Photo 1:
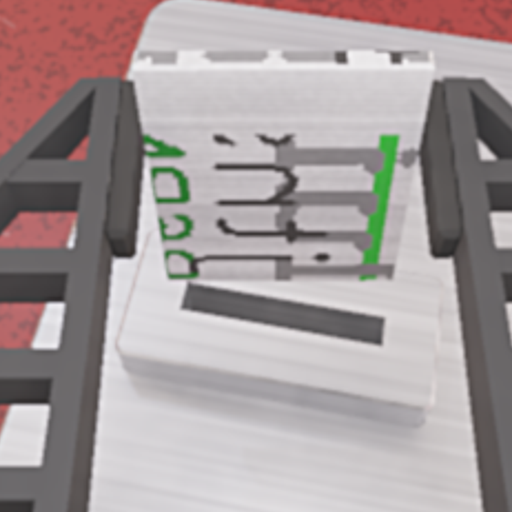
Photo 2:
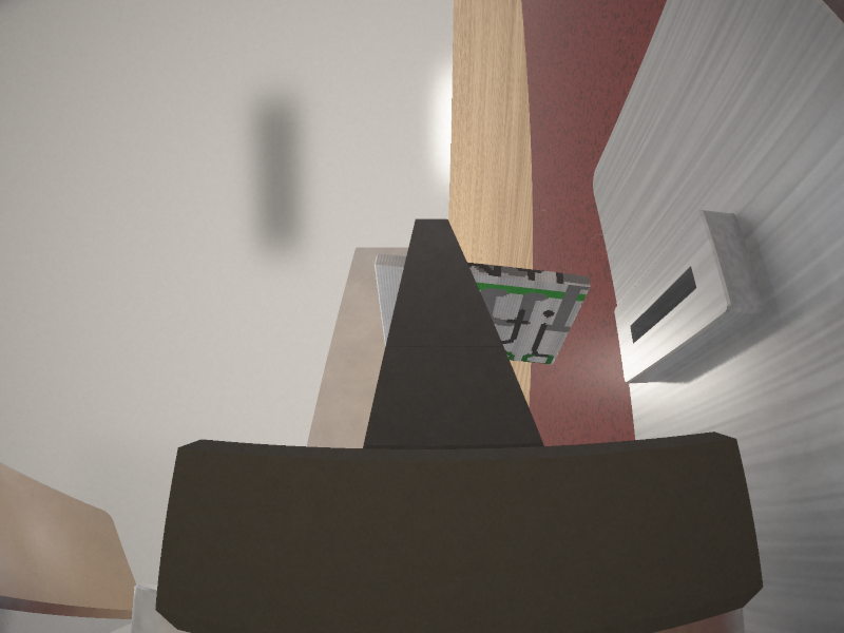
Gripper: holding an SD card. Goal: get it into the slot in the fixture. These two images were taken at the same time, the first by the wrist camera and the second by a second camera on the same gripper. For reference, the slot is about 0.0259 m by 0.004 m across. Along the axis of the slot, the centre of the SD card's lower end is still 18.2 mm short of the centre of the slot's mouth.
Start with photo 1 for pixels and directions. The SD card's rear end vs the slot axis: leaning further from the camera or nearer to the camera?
further
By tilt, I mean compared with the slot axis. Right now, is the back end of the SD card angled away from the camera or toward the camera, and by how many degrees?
Away from the camera, 7.2 degrees
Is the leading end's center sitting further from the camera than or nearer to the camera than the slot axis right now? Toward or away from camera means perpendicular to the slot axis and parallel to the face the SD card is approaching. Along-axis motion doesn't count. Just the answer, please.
nearer
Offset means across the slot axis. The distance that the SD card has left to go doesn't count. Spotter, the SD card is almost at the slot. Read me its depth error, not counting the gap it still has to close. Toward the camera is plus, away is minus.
+3.0 mm
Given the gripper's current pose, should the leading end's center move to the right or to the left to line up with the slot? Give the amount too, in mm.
0.5 mm right
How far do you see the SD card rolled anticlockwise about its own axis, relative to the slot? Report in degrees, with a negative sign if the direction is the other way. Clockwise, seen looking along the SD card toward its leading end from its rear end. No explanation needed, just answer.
+10.9
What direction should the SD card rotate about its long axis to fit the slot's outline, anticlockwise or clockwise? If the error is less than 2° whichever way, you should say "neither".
clockwise
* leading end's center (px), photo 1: (280, 273)
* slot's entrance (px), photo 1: (282, 313)
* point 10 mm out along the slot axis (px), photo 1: (283, 280)
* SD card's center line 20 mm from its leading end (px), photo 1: (281, 154)
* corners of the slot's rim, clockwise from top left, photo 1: (186, 281), (386, 316), (382, 346), (179, 309)
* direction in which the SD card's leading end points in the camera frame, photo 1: [0.00, 0.66, 0.75]
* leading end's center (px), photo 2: (569, 325)
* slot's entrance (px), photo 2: (659, 309)
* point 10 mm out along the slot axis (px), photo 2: (610, 309)
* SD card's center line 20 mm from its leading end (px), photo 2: (452, 313)
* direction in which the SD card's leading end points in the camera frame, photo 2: [0.99, 0.10, -0.07]
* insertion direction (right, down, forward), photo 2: [1.00, 0.00, 0.00]
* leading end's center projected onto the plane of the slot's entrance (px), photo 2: (662, 325)
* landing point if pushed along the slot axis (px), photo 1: (278, 336)
